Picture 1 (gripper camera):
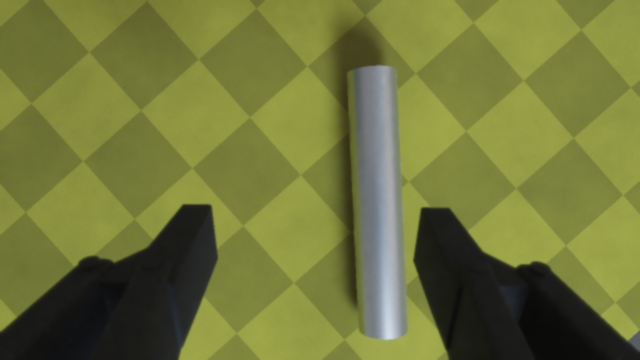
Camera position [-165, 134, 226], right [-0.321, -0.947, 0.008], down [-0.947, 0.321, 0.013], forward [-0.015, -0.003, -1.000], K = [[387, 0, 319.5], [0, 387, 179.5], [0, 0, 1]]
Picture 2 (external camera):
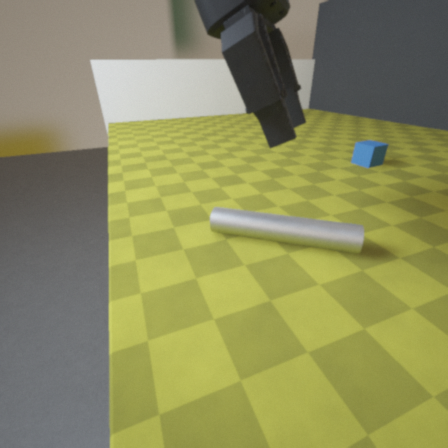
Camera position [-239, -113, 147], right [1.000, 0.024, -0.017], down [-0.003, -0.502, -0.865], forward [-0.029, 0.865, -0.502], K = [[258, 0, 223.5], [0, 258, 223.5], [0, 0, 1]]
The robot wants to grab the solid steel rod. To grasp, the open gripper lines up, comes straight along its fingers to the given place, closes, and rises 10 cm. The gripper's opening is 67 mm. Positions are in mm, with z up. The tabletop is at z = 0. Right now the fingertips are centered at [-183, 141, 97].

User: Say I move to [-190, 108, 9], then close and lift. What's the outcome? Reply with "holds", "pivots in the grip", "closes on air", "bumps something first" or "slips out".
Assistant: holds

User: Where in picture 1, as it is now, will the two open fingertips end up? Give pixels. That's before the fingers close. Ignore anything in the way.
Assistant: [316, 202] and [435, 203]

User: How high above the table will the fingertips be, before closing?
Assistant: 9 mm

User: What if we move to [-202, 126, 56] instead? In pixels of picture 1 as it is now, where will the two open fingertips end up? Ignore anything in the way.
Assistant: [285, 248] and [437, 250]

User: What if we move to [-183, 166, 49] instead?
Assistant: [191, 234] and [338, 236]

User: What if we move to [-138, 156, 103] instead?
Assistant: [119, 115] and [331, 119]
